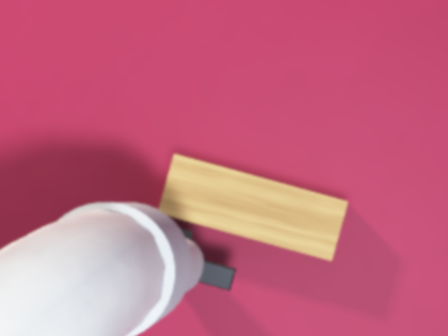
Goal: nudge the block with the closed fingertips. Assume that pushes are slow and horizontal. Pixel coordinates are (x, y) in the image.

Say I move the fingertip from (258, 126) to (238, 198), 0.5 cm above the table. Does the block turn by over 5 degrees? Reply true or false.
true
